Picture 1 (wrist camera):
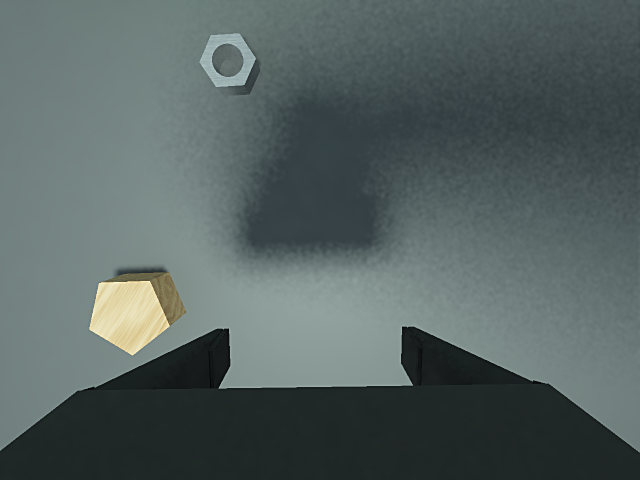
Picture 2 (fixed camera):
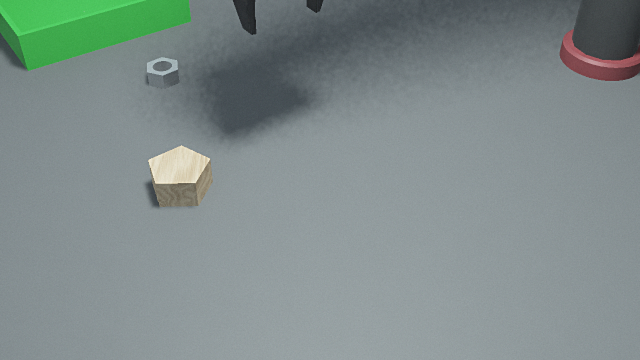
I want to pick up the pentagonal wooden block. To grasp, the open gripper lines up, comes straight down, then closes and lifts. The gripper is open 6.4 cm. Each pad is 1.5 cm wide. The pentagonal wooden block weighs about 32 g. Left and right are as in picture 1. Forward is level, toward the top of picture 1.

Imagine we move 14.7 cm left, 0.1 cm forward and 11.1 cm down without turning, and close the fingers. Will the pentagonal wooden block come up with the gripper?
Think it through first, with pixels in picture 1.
Open fingertips: [70, 276] and [158, 275]
Their height above the table: 0.8 cm
Way in: a finger hits the pentagonal wooden block at [145, 291].
Answer: No

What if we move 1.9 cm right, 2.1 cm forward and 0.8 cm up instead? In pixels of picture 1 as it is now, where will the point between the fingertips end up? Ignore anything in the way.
[371, 297]

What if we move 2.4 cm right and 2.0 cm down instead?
[370, 324]

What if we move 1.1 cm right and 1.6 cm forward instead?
[346, 303]

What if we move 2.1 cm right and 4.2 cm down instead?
[356, 307]
